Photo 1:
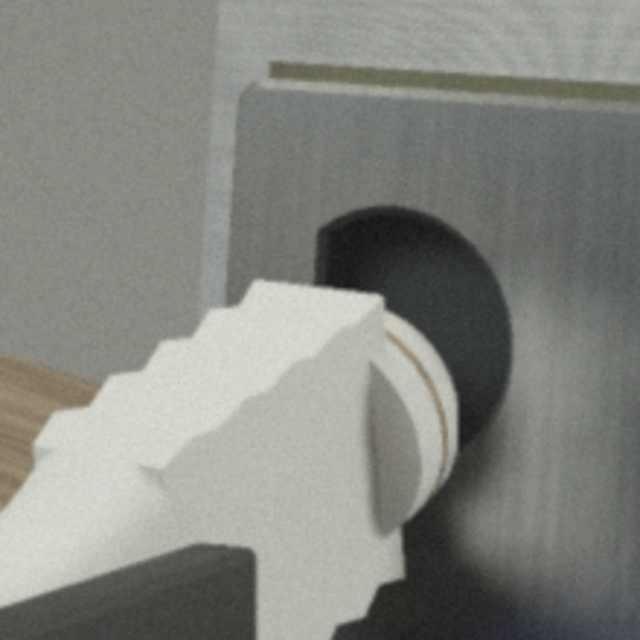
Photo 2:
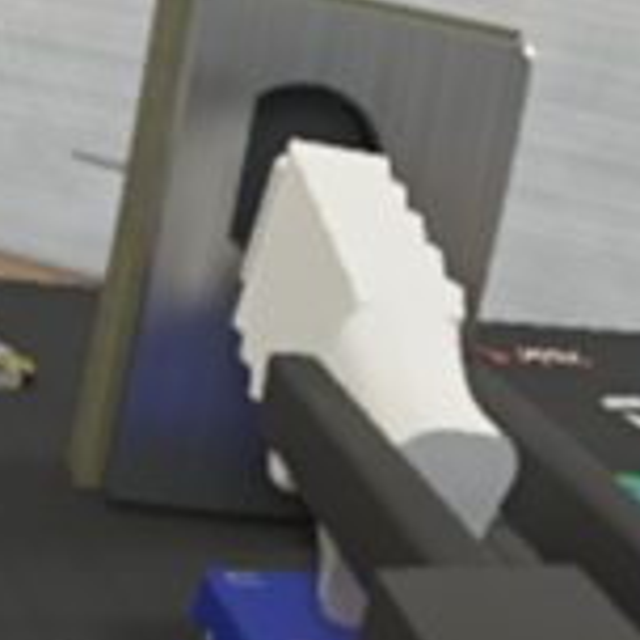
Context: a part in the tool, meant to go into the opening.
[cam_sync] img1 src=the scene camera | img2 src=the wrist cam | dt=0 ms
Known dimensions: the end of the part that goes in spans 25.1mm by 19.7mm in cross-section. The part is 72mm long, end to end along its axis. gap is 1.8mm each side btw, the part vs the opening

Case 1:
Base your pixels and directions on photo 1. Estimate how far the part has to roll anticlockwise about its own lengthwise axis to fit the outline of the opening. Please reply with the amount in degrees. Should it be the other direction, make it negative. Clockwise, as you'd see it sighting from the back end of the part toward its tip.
0
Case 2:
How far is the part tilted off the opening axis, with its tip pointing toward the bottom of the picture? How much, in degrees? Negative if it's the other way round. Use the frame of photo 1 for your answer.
-16
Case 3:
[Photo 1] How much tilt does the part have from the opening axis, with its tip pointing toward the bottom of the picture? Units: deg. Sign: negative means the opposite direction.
-16
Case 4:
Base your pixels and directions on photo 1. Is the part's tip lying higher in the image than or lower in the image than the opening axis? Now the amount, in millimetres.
5.4 mm lower
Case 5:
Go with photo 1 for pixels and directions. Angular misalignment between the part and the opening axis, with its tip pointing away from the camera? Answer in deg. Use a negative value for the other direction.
-6
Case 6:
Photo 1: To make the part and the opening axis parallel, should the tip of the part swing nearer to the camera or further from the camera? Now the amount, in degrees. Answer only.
6° further
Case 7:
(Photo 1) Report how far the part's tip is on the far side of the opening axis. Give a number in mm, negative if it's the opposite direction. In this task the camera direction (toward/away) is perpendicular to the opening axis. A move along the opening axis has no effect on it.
1.7
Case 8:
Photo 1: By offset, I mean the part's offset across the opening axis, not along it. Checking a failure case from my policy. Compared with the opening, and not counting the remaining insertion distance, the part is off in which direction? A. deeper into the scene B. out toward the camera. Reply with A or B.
A
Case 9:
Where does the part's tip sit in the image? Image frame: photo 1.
(368,396)
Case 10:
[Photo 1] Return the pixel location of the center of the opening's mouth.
(387,342)
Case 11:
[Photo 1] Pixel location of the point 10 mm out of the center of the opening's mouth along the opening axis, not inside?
(345,350)
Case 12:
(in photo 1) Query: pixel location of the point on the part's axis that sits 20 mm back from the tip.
(275,472)
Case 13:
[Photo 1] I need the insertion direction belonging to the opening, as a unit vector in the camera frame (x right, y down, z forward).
[0.45, 0.03, 0.89]
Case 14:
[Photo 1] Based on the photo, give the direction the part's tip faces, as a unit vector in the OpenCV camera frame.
[0.47, -0.26, 0.84]
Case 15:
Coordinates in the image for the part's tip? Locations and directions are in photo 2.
(298,216)
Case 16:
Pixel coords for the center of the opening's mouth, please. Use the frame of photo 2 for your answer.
(299,176)
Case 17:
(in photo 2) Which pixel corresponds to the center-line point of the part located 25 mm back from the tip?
(332,302)
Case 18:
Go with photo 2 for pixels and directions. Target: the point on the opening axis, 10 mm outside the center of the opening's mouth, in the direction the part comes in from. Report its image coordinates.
(318,189)
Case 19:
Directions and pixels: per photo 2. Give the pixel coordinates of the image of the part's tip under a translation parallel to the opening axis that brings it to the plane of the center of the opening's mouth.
(291,211)
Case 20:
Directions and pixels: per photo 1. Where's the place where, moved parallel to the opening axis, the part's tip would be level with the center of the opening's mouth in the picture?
(384,393)
